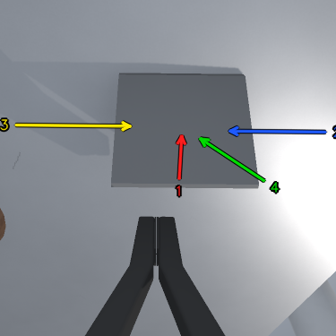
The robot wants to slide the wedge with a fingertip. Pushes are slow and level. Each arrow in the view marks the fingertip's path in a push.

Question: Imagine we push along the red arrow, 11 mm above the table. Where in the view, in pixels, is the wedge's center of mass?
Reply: (181, 129)

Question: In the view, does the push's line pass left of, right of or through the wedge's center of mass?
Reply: Through it

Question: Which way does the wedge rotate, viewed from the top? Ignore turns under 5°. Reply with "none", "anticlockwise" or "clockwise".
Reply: none
